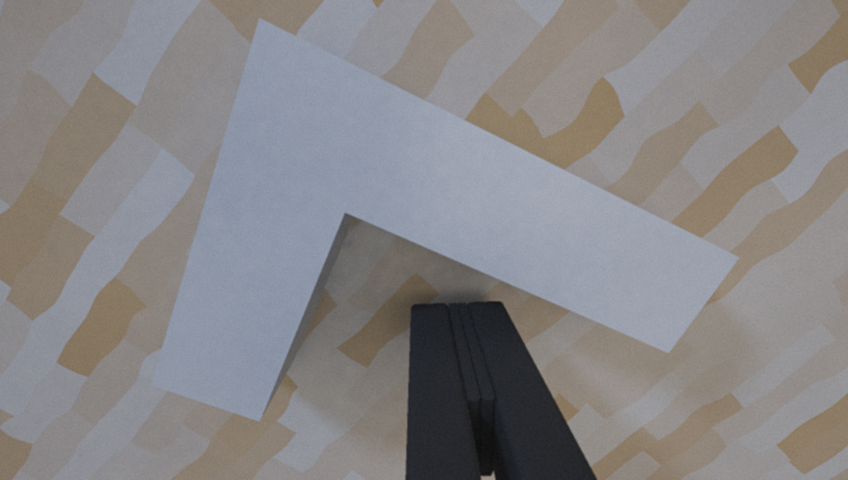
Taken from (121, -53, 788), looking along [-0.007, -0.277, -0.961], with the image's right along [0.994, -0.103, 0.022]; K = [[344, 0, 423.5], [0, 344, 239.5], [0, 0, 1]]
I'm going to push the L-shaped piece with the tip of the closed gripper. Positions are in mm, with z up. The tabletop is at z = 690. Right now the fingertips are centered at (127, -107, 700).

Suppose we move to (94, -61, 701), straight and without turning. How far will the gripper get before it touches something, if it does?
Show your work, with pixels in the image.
Path of the gripper's tip: (457, 330) to (313, 186)
Height above the table: 10 mm to 11 mm
After 25 mm, a finger hits the L-shaped piece at (441, 237).
Answer: About 25 mm
